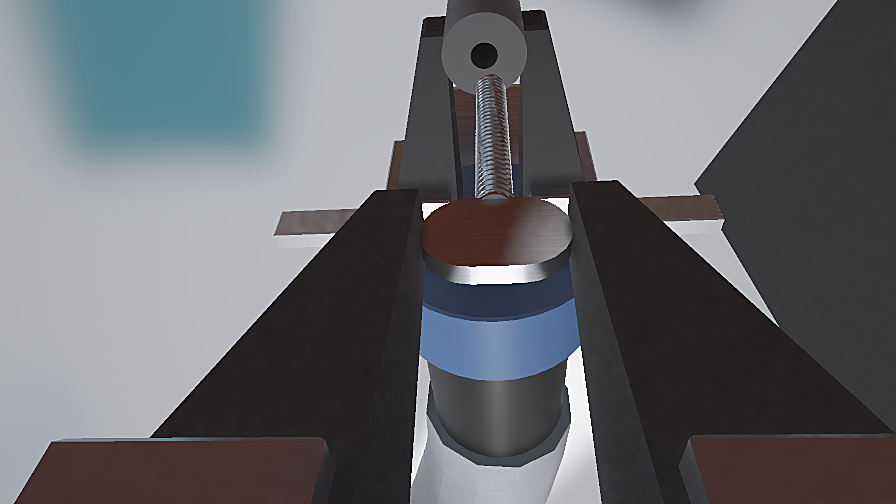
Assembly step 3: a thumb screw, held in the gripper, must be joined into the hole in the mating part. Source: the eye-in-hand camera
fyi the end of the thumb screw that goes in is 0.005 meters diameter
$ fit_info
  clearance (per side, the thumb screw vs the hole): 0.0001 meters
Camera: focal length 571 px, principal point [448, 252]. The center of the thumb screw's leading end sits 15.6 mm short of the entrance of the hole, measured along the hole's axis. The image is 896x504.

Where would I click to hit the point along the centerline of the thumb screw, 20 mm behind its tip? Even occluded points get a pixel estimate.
[492, 150]
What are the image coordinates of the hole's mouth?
[484, 55]
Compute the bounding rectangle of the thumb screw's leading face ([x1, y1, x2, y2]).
[476, 73, 504, 100]
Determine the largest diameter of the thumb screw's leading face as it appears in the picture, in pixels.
28 px
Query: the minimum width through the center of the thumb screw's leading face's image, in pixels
26 px
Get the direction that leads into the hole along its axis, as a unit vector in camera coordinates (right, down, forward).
[0.04, -0.67, 0.74]
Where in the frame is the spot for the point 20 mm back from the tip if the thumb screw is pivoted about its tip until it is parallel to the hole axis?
[492, 150]
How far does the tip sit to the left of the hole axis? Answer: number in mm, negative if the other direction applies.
-1.0
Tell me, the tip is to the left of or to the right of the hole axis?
Right
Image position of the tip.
[490, 86]
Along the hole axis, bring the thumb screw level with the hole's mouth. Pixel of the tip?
[489, 49]
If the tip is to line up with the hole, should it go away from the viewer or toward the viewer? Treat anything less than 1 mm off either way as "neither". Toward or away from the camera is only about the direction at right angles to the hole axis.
Away
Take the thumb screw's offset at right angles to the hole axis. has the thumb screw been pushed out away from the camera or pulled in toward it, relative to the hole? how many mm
pulled in toward the camera, 1.2 mm
